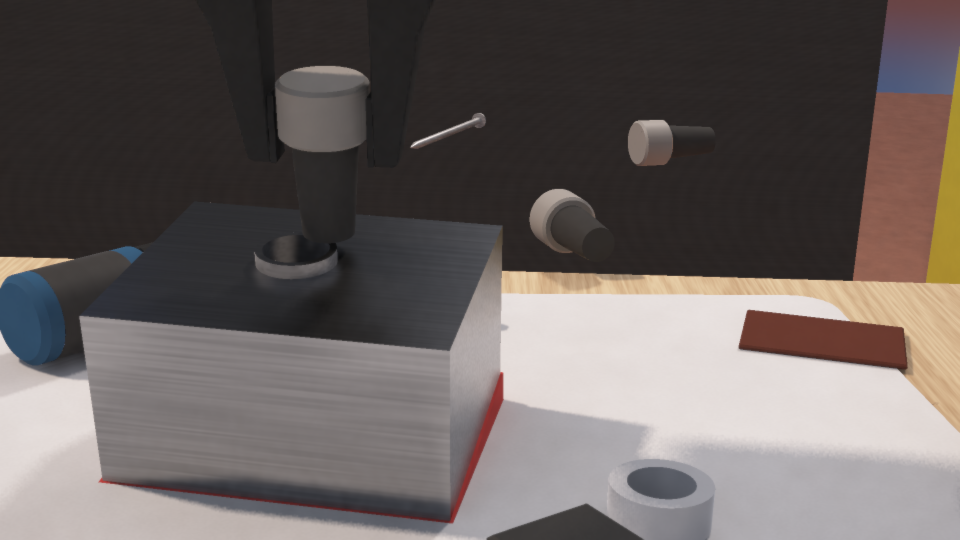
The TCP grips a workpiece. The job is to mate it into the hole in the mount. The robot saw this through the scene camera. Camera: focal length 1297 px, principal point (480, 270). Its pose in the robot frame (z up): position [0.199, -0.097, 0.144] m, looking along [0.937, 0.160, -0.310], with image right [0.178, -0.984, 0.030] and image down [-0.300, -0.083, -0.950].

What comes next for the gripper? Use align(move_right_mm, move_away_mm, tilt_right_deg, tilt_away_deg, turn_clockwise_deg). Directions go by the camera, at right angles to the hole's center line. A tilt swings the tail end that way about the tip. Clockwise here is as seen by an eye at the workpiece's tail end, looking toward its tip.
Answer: align(-8.1, -8.1, 0, 1, 0)
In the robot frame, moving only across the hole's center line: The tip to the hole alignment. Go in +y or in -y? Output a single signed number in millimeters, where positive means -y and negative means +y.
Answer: -5
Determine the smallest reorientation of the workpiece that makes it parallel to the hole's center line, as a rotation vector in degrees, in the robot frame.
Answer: [0, 1, 0]
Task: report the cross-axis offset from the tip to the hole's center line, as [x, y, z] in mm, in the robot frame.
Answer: [-10.1, 5.2, -1.3]
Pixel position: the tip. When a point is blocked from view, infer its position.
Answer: (328, 232)
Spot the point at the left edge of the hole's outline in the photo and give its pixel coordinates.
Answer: (261, 250)
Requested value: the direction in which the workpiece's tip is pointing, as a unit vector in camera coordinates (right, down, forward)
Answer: [-0.01, 0.90, 0.44]
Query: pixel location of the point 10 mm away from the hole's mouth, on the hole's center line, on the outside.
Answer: (293, 209)
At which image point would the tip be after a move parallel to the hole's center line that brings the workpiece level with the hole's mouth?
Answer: (329, 233)
